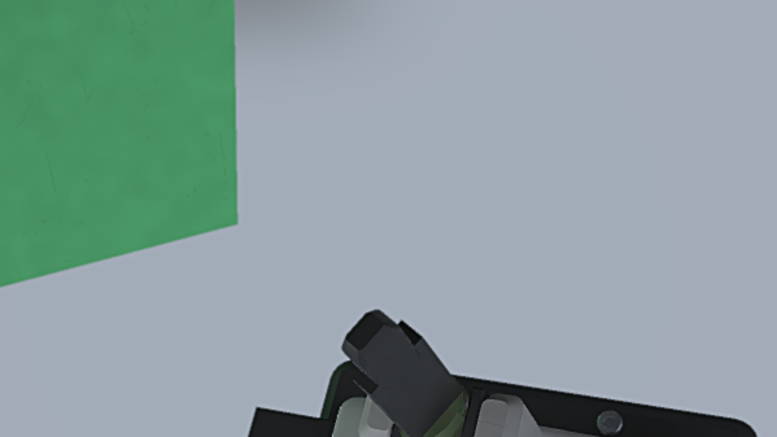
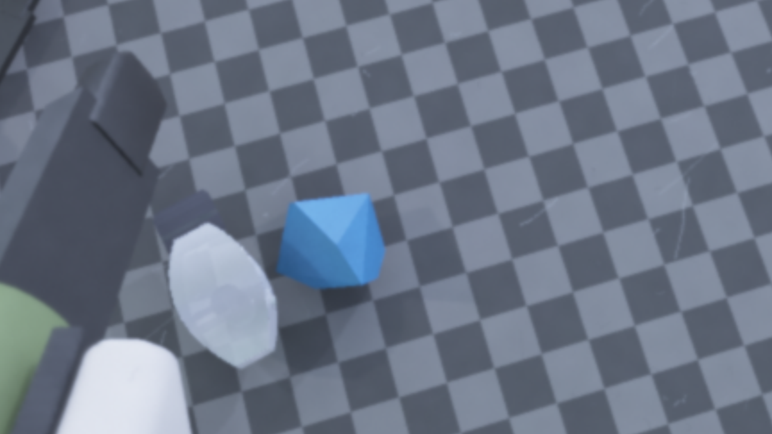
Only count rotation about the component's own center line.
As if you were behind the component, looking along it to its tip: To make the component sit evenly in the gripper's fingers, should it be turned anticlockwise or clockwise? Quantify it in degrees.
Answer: Clockwise, 29 deg
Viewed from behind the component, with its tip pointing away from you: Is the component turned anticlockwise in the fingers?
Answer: Yes
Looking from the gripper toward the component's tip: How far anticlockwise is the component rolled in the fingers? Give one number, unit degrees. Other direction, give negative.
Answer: 29
